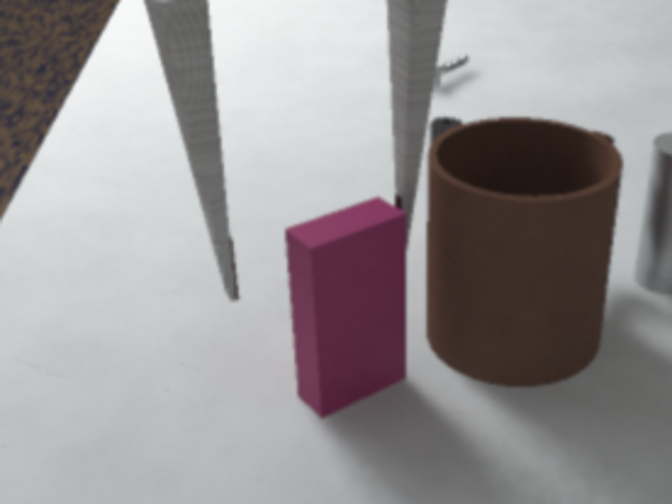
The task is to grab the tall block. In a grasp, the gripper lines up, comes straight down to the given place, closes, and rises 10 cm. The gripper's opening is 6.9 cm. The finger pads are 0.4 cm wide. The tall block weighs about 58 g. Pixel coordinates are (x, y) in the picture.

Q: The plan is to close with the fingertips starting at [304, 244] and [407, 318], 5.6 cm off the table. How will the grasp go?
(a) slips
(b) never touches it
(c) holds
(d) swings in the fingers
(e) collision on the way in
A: c
